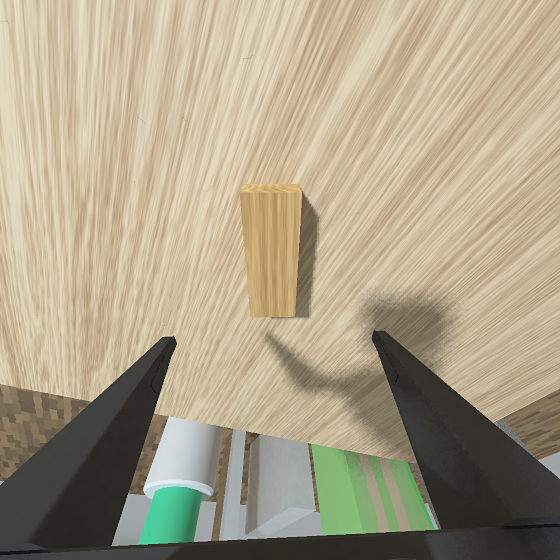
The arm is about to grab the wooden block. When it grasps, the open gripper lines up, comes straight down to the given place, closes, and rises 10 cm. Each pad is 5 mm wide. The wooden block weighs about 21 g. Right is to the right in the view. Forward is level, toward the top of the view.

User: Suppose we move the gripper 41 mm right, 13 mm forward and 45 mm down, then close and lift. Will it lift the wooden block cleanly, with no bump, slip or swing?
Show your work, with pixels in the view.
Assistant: Open fingertips: (274, 258) and (420, 255)
Their height above the table: 10 mm
Way in: a finger hits the wooden block at (273, 261).
Answer: No

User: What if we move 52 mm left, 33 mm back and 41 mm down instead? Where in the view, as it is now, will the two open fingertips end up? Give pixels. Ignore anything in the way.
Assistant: (129, 328) and (258, 324)

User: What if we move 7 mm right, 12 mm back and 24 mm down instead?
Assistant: (210, 319) and (364, 315)

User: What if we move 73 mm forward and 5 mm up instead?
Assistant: (87, 129) and (448, 127)

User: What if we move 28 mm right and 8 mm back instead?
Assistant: (245, 351) and (429, 346)
